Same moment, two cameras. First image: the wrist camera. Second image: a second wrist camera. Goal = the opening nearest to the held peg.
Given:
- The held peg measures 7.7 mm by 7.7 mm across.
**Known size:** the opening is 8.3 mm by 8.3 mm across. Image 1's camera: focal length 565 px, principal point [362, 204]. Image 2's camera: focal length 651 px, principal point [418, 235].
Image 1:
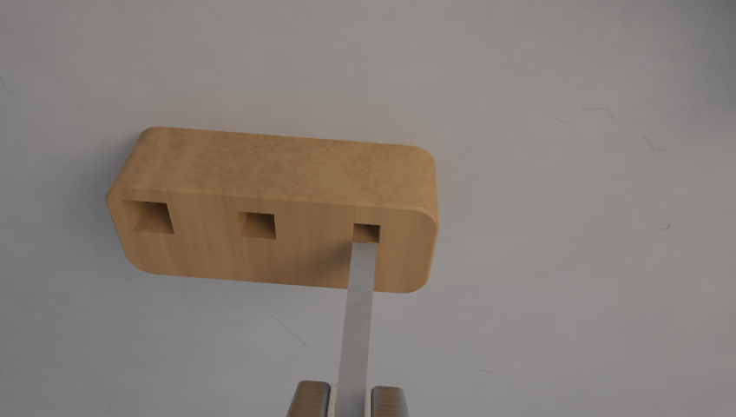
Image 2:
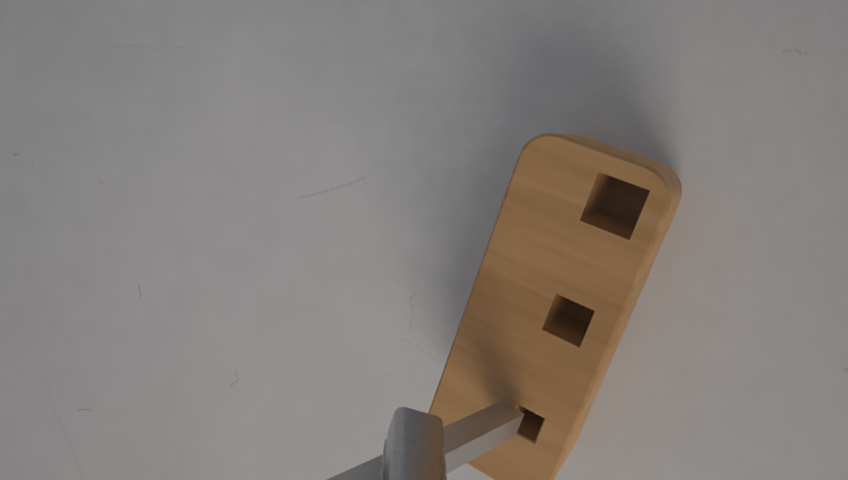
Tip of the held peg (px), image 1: [364, 248]
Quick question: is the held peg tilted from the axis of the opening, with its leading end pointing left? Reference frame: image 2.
No
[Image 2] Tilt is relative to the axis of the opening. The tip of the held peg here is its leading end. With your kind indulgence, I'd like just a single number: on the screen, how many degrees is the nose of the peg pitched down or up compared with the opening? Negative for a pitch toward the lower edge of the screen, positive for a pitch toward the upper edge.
-4°
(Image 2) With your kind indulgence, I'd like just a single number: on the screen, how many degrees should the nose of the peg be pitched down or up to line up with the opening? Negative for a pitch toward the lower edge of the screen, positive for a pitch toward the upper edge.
+4°
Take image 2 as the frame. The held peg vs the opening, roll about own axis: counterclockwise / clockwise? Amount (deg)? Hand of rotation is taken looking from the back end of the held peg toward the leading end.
0°
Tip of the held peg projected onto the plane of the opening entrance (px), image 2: [511, 415]
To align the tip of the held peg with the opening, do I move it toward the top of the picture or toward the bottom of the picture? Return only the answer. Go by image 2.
Down
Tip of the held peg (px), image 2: [509, 417]
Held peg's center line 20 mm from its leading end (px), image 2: [473, 435]
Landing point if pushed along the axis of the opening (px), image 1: [364, 244]
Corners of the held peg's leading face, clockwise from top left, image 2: [503, 399], [524, 413], [515, 435], [495, 421]
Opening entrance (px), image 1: [365, 234]
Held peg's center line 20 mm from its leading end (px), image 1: [359, 305]
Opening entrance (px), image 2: [526, 423]
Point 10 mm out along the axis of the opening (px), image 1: [363, 257]
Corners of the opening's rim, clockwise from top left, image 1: [353, 224], [379, 226], [377, 244], [352, 242]
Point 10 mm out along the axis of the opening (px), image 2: [515, 436]
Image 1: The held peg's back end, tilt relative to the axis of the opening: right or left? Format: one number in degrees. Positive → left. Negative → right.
+1
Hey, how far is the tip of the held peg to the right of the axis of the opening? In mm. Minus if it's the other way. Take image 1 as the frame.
-0.1
